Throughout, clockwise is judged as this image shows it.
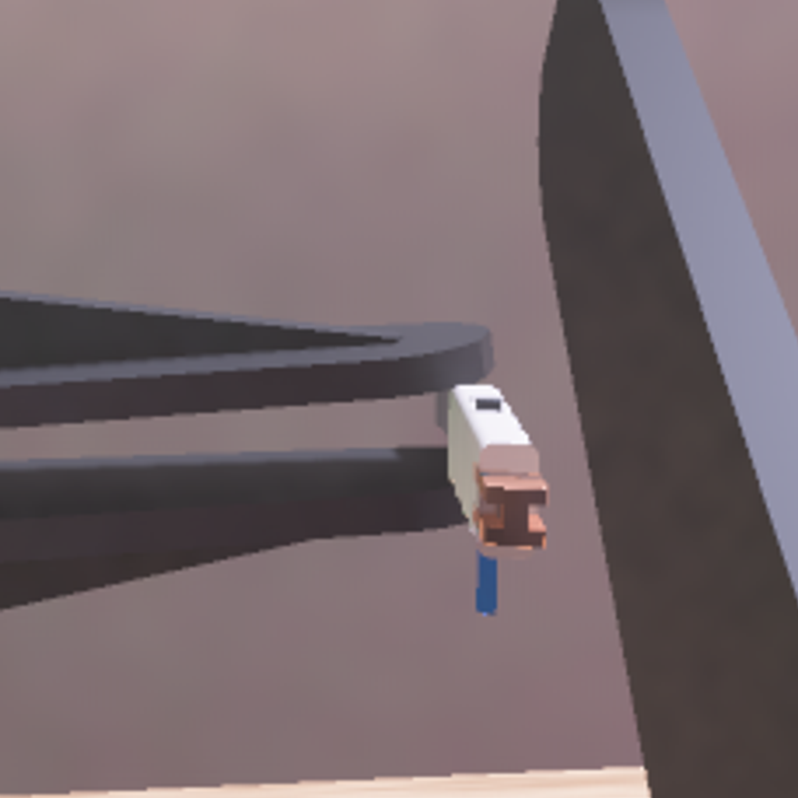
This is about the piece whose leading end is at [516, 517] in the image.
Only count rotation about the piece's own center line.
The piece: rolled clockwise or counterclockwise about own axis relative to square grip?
Clockwise

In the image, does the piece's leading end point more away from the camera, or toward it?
Toward
